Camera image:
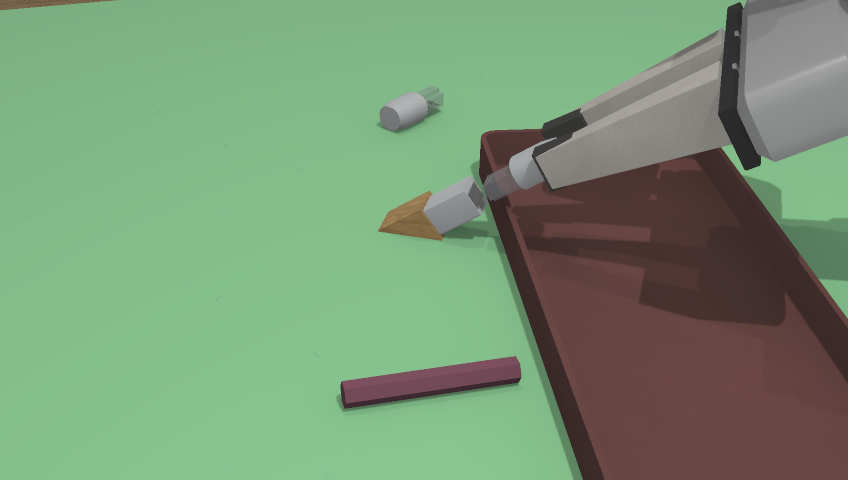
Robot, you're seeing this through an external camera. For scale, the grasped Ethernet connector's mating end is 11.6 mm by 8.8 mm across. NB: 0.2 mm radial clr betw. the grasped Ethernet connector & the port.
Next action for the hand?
It's lined up and straight, so push it straight in.
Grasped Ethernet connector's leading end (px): [488, 188]
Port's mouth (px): [475, 195]
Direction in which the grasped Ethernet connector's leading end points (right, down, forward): [-0.80, 0.39, 0.46]
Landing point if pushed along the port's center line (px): [475, 195]
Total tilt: 0 degrees
